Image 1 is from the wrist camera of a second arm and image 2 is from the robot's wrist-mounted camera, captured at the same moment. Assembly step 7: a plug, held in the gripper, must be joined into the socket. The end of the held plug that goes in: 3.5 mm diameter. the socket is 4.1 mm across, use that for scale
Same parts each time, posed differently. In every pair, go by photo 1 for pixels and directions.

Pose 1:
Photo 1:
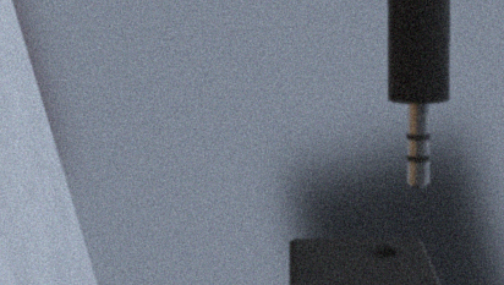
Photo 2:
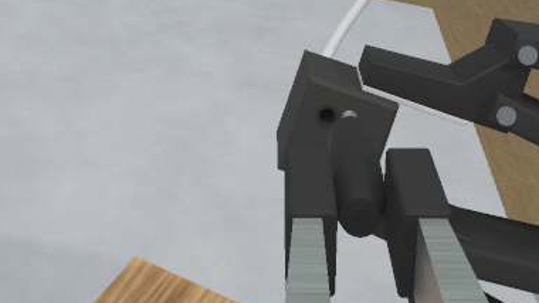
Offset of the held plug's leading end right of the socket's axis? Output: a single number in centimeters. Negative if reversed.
+0.52
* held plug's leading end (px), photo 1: (418,185)
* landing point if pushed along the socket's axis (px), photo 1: (415,257)

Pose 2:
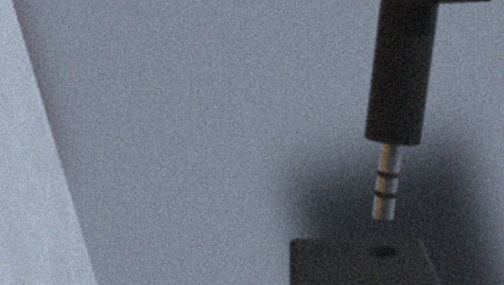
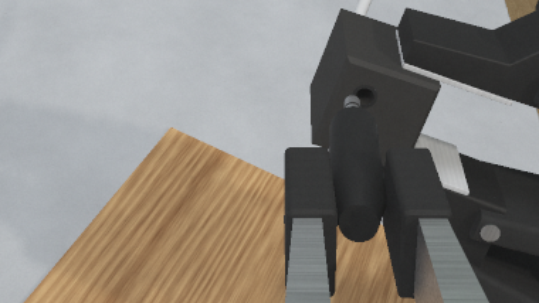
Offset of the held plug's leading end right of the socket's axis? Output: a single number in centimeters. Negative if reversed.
-0.04
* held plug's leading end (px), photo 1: (382,219)
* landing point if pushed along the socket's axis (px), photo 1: (381,244)

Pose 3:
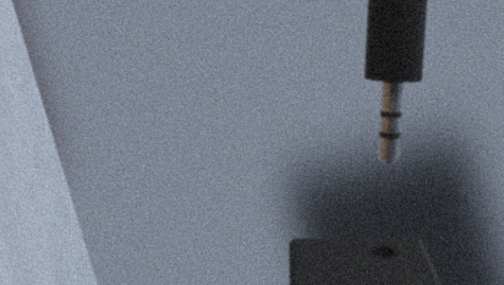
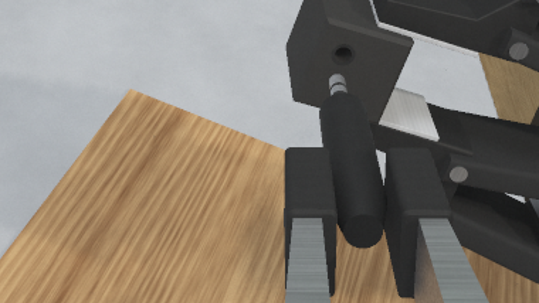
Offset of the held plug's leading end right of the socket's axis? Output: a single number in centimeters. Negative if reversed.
+0.03
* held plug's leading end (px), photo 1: (388,161)
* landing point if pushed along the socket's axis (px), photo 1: (386,242)

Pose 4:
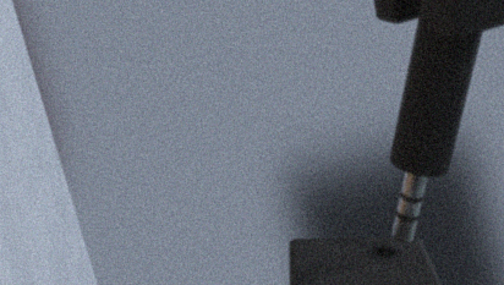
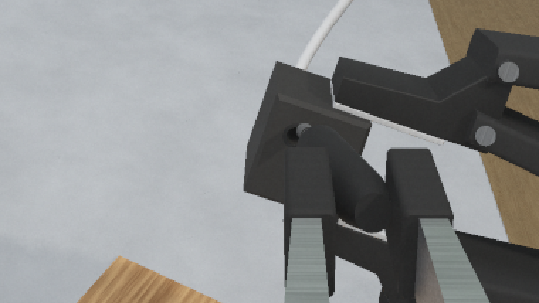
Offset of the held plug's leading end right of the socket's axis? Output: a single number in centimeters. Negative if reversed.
+0.29
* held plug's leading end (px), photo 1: (401,238)
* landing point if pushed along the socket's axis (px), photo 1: (401,254)
